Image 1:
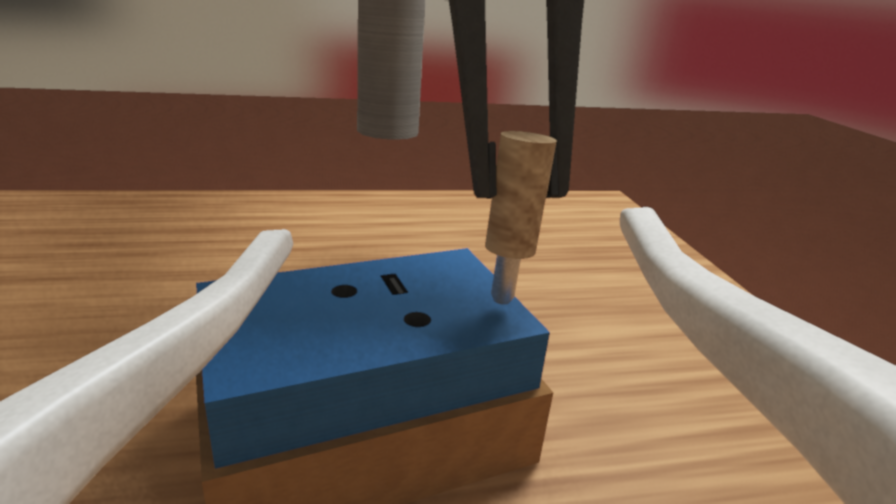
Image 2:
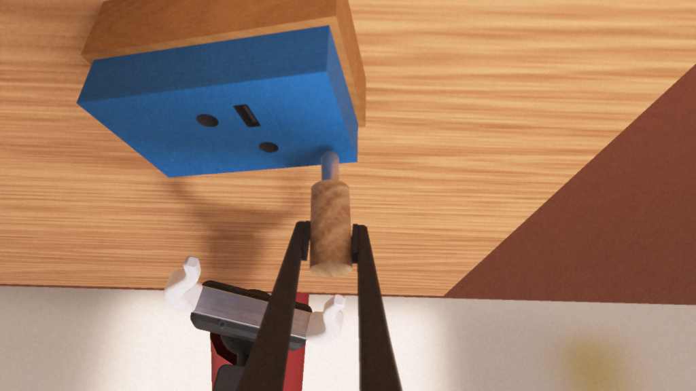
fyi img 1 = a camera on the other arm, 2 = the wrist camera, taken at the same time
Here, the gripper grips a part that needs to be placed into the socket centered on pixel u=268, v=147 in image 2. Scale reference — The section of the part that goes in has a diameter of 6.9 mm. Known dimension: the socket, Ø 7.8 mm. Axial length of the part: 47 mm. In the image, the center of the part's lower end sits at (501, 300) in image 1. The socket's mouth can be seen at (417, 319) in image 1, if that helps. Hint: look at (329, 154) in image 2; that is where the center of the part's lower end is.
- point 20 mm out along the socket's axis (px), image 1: (421, 255)
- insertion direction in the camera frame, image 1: [-0.07, 0.89, 0.45]
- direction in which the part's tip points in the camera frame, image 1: [-0.11, 0.92, 0.37]
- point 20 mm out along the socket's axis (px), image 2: (262, 192)
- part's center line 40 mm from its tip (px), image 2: (330, 249)
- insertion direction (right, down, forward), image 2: [0.02, -0.90, 0.44]
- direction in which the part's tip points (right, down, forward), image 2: [-0.03, -0.86, 0.50]
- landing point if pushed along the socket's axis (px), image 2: (330, 146)
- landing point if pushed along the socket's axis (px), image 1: (500, 311)
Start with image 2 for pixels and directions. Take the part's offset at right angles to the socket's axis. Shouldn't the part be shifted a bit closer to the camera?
No
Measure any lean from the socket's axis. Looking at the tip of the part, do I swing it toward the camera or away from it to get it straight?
Toward
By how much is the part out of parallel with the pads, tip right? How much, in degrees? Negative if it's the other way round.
-4
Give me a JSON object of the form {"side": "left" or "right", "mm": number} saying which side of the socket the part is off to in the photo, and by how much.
{"side": "right", "mm": 24}
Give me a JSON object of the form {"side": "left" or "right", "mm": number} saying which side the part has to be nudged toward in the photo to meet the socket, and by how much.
{"side": "left", "mm": 24}
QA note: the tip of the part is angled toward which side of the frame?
Left
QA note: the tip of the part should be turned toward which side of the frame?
Right
